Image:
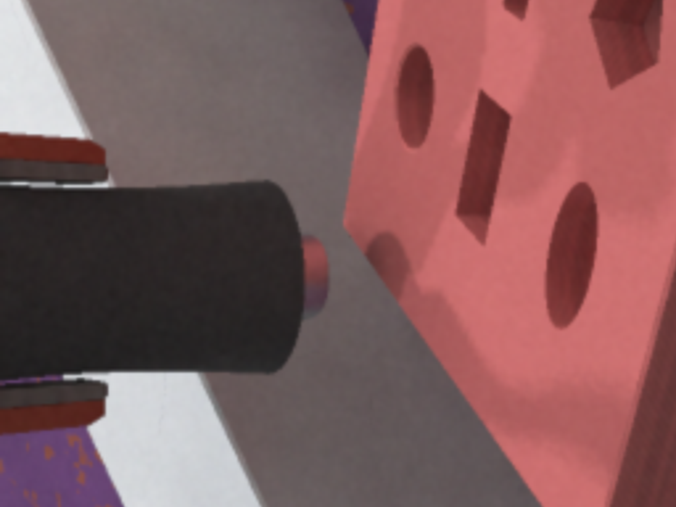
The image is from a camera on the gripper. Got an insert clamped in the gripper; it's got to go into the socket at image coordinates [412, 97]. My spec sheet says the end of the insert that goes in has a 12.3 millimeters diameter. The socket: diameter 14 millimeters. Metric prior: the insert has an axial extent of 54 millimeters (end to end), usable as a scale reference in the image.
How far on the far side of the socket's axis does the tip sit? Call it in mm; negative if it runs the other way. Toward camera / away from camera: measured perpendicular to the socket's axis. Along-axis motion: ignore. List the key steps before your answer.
Tip at (311, 276), socket at (412, 97)
Gap along the axis ≈ 7.0 mm
Pushed straight in, it lands at (362, 275)
Its miss has a component of 46.8 px to the far side
Scale that way ≈ 2.53 px/mm
Offset = 46.8 / 2.53 = 18.5 mm
Answer: 18.5
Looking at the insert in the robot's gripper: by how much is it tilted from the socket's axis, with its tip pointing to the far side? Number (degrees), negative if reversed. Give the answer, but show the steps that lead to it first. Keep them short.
If it were straight, the insert would be seen about 74° from end-on
It's seen about 68° from end-on
Its back end leans 74 - 68 = 6° to the near side, so its tip points to the far side
Answer: 6
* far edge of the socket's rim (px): (394, 100)
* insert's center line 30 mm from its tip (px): (63, 281)
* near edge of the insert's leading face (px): (329, 279)
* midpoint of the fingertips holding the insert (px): (97, 281)
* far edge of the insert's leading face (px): (295, 273)
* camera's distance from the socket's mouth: 16.2 cm
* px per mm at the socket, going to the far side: 2.8
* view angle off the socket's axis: 70°
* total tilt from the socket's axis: 6°
